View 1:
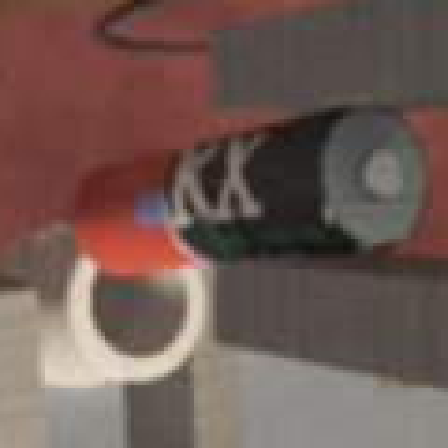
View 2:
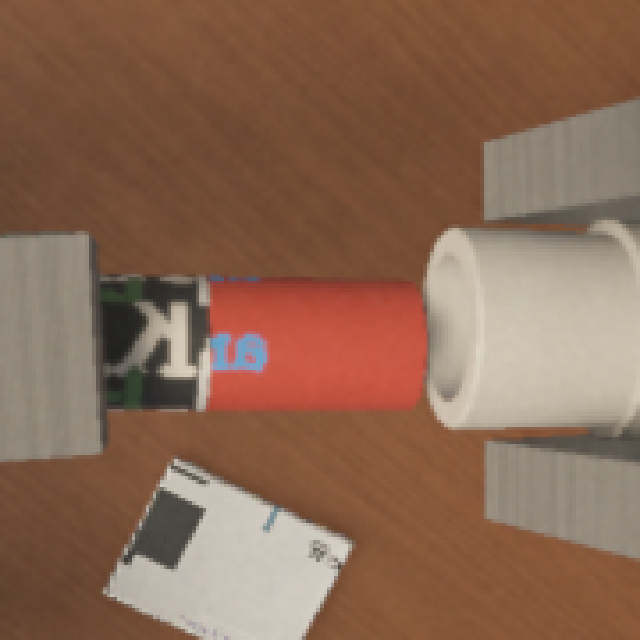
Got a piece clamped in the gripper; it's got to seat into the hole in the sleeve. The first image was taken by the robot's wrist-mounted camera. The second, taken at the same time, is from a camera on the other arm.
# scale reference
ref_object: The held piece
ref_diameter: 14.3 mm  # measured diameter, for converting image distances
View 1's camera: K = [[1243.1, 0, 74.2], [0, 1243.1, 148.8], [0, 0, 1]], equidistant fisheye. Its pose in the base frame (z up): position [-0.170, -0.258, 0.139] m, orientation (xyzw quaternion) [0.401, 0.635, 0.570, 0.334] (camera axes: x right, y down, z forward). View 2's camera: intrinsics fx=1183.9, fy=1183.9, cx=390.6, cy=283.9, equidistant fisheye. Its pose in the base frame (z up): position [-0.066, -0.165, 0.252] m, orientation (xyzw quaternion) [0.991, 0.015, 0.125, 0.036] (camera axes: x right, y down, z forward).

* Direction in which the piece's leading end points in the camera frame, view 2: [0.97, 0.02, 0.25]
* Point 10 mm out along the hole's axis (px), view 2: (350, 326)
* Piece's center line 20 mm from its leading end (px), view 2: (229, 343)
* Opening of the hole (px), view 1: (140, 301)
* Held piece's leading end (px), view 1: (118, 218)
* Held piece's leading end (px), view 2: (411, 345)
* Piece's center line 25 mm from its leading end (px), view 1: (228, 200)
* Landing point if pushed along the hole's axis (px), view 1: (116, 218)

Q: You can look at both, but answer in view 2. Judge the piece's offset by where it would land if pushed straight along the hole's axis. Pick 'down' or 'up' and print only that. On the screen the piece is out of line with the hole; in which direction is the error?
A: down

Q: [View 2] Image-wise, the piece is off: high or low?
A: Low
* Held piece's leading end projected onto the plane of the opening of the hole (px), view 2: (417, 345)
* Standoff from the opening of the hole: 0.7 mm
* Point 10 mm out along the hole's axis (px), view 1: (181, 299)
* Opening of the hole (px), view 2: (447, 327)
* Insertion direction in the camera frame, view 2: [0.97, 0.02, 0.25]

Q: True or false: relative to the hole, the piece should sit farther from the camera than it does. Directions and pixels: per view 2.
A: False

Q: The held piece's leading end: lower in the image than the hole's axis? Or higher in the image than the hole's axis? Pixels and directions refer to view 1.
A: Higher

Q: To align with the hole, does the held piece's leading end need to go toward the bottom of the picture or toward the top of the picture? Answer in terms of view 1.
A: Down

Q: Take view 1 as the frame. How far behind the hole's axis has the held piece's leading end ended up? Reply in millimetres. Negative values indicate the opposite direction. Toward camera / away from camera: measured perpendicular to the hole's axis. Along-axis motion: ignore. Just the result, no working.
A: -2.3

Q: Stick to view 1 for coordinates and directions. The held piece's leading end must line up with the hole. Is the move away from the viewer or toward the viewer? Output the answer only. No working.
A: Away
